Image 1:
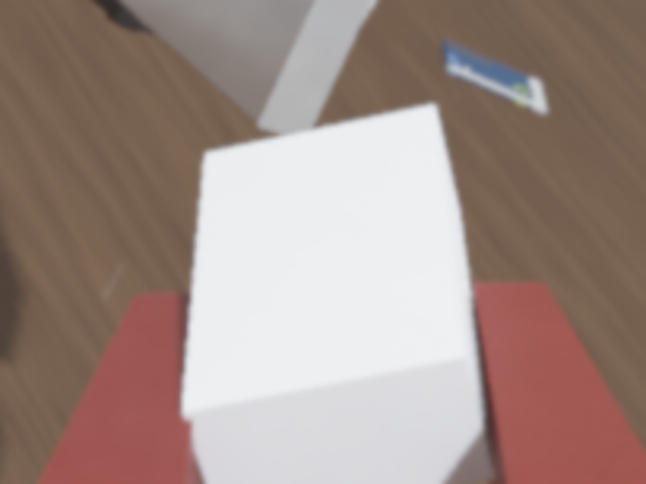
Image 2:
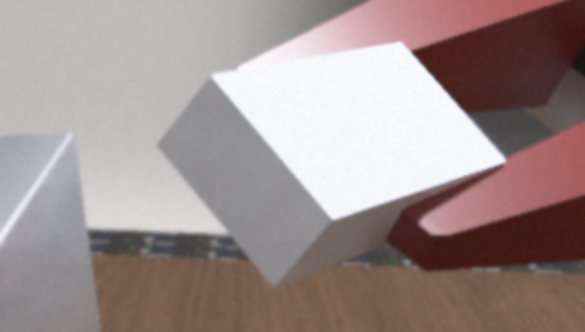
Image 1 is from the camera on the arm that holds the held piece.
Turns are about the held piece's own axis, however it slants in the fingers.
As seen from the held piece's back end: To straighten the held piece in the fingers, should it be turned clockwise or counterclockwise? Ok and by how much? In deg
12° clockwise
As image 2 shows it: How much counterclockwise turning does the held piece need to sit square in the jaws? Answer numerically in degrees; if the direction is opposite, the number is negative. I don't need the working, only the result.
12
